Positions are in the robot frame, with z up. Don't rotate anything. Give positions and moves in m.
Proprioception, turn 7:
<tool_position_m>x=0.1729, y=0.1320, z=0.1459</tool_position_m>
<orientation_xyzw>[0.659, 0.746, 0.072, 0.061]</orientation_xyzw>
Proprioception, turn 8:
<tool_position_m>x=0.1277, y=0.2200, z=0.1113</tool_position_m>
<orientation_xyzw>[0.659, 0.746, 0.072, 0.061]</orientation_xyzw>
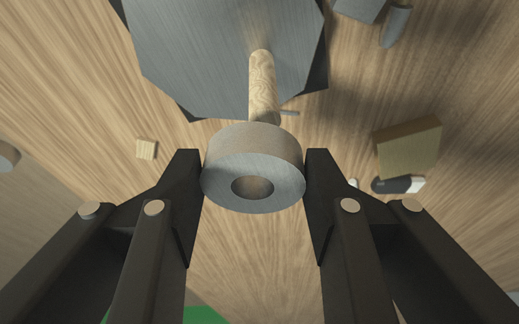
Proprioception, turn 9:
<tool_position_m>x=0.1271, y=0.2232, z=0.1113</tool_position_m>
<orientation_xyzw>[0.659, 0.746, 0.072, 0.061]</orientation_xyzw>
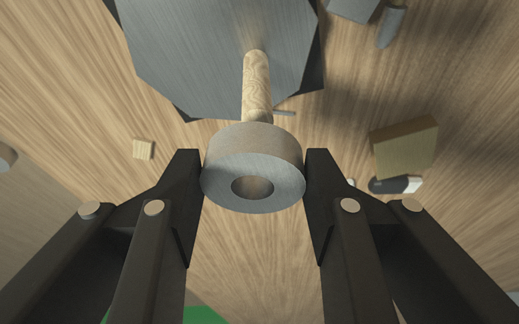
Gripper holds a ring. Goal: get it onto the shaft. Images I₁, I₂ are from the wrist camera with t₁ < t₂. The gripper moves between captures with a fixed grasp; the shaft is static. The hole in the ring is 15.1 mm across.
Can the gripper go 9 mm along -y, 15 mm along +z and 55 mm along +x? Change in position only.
x=0.0550, y=-0.0090, z=0.0150
